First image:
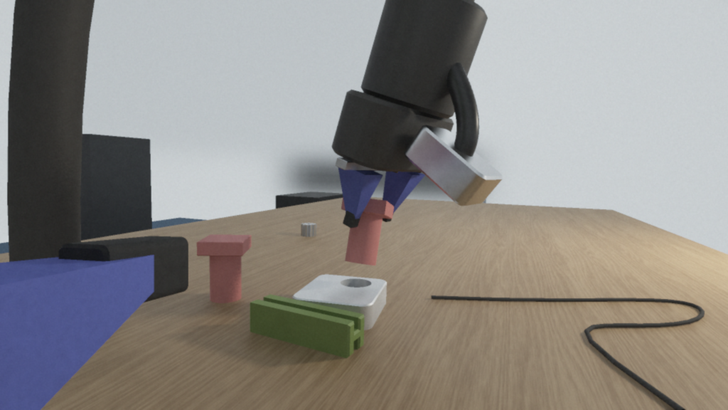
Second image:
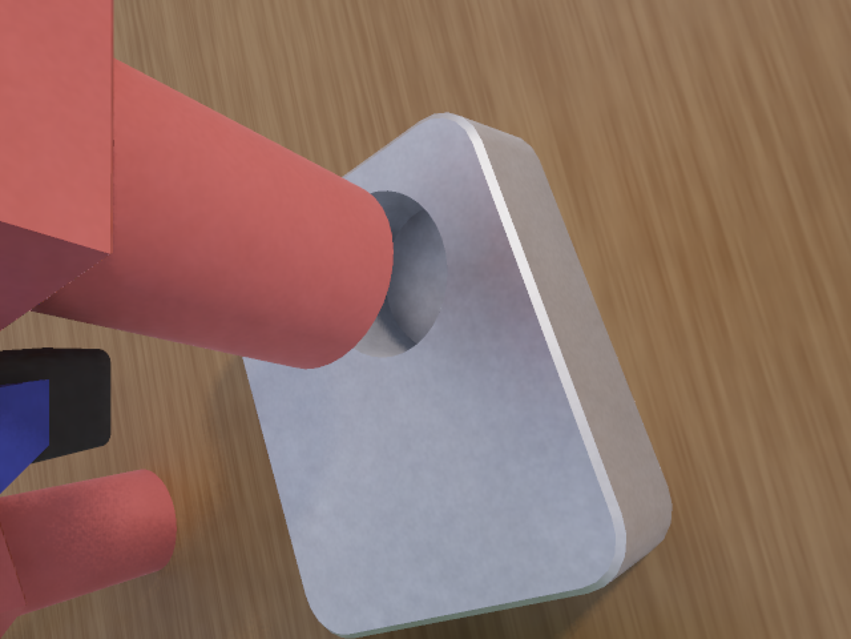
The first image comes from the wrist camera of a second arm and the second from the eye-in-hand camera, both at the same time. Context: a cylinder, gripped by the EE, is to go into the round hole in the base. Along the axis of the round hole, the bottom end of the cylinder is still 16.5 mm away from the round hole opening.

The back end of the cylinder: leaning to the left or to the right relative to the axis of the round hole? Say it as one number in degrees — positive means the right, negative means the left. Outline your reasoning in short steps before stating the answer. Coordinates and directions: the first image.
Tip at [360, 263]
30 mm back along its center line: [366, 224]
If it were straight, that would be at [361, 224]
The difference has a component of 4.9 px to the right
At about 1.3 px/mm, that's 4.9 / 1.3 = 3.8 mm
Its back end leans asin(3.8 / 30) = 7° that way, so its tip points to the left
Final answer: +7
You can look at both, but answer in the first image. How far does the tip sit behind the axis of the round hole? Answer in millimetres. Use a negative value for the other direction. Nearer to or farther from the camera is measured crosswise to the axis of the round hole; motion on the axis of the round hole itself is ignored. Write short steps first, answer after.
The first image: tip at [360, 263], round hole at [355, 282]
The second image: tip at [318, 274], round hole at [379, 274]
Let g be the gap along the axis, d the offset away from the first image's camera, and s the offset to the right in the first image
s ≈ 3.0 mm
In the first image it looks 15.1 mm out along the axis: 0.96 g + 0.28 d = 15.1
In the second image it looks 0.4 mm across the axis (down is positive): -0.76 d - 0.65 s = 0.4
Solving: g = 16.6 mm, d = -3.1 mm
Final answer: -3.1
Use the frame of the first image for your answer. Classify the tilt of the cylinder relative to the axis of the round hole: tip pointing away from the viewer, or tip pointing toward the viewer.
Toward
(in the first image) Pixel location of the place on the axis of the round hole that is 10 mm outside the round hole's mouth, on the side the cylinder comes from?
[356, 270]
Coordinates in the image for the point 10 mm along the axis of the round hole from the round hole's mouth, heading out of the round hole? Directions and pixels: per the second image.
[331, 271]
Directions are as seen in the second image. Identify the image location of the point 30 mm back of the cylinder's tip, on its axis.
[92, 192]
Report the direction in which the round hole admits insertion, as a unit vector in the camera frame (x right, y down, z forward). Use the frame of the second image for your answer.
[0.60, 0.00, 0.80]
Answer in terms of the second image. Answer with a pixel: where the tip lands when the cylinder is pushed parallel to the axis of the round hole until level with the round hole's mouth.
[401, 278]
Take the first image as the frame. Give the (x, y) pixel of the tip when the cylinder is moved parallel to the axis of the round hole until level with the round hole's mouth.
[359, 284]
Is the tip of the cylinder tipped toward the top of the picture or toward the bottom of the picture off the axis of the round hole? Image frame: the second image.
Down
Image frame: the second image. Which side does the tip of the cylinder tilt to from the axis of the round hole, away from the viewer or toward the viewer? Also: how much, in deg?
Toward, 1 degree
